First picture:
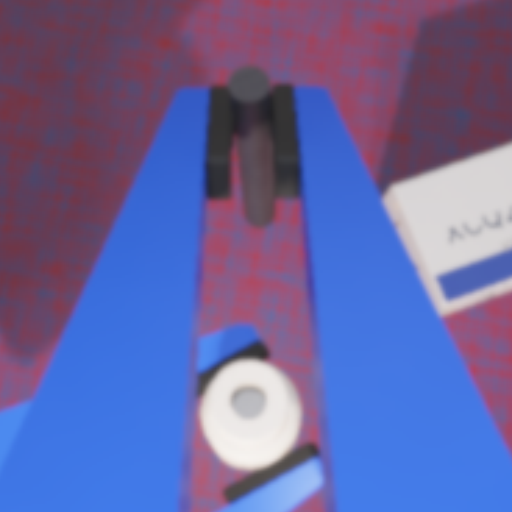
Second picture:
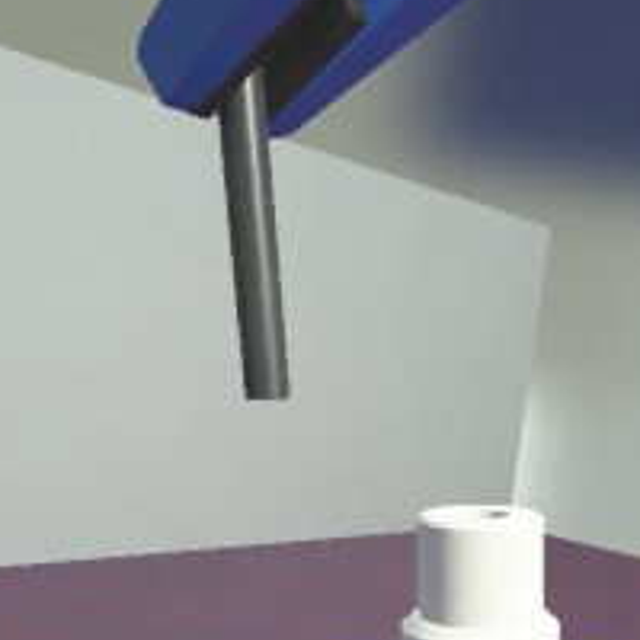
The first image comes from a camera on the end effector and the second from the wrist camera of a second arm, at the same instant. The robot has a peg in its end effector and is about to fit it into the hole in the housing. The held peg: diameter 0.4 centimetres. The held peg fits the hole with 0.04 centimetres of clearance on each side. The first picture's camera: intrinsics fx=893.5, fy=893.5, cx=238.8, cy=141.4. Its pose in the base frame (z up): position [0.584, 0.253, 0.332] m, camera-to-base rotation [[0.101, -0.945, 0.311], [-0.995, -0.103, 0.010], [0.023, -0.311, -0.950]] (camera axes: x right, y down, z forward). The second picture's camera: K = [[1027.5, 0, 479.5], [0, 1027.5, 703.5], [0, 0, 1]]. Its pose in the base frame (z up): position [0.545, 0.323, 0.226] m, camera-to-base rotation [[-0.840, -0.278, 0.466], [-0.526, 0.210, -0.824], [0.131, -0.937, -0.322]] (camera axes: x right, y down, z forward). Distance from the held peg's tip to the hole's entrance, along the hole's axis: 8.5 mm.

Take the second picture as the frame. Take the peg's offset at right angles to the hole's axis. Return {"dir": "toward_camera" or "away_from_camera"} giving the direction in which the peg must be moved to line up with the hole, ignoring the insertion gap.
{"dir": "toward_camera"}
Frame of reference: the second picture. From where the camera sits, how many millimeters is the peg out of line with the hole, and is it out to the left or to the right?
18 mm, to the left
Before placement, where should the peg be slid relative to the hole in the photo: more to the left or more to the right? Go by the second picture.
It should be slid more to the right.
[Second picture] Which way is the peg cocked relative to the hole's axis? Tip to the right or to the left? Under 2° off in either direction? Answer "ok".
ok
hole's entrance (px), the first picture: (248,400)
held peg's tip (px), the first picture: (259,213)
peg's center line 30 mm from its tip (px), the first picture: (250,102)
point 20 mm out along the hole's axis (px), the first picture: (242,372)
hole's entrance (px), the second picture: (480,514)
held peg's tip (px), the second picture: (267,399)
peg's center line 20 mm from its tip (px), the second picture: (245,151)
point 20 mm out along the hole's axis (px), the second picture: (480,250)
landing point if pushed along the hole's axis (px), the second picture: (274,494)
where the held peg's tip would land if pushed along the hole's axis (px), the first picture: (261,234)
